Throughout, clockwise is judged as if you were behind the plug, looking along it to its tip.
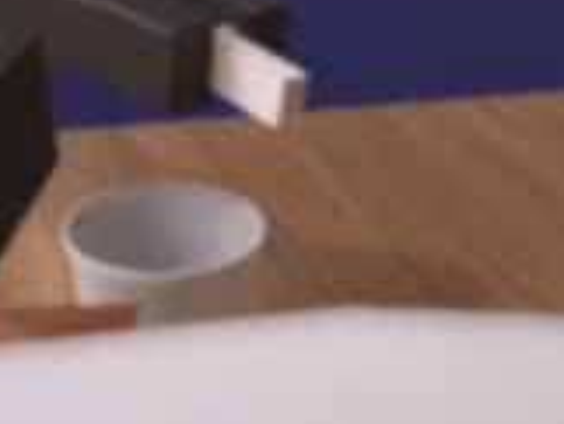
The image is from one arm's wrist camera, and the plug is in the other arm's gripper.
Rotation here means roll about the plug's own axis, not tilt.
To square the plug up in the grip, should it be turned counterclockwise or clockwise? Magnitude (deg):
Clockwise, 6°
